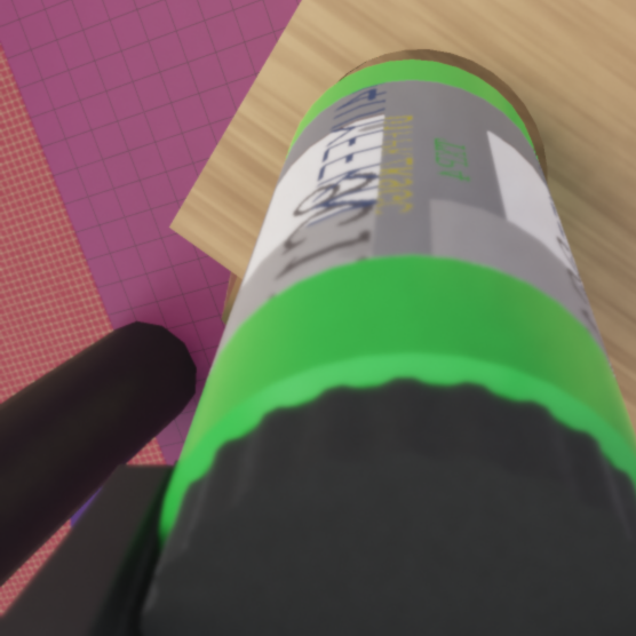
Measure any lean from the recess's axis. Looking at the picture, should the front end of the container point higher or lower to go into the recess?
lower
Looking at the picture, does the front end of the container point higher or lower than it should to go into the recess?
higher
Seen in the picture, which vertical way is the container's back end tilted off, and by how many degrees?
Down, 12°
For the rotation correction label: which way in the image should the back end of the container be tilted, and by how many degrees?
Left, 11°
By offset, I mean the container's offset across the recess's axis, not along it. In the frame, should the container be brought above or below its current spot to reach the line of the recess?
Below
